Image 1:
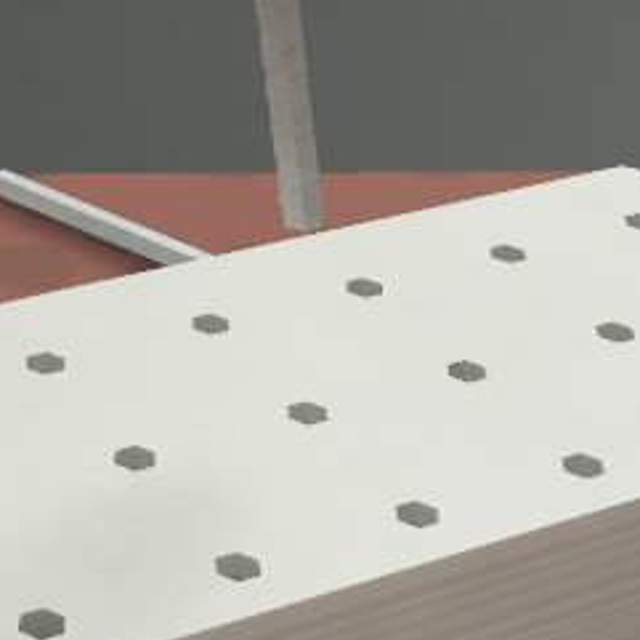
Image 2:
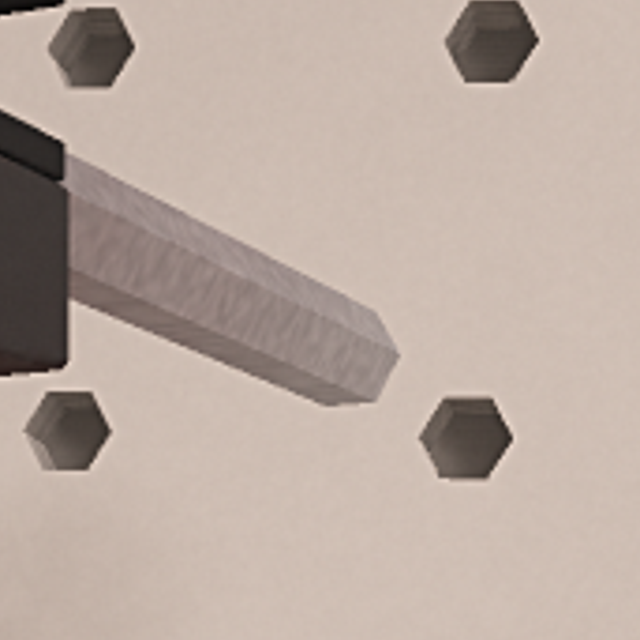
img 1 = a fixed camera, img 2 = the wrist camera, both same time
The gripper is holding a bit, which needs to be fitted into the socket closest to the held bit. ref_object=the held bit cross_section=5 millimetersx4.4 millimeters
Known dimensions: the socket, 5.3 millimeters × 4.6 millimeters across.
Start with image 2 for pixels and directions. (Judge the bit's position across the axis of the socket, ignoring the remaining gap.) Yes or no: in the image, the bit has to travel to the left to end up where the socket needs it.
No

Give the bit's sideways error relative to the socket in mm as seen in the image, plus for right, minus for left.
-3 mm

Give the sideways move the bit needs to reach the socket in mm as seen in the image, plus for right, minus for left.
+3 mm

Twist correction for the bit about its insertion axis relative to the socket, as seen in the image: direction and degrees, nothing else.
clockwise 3.7°

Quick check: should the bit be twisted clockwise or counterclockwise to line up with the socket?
clockwise

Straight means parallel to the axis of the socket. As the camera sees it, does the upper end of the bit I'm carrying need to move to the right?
Yes

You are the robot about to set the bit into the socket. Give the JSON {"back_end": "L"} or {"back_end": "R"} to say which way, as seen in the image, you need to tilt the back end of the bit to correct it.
{"back_end": "R"}
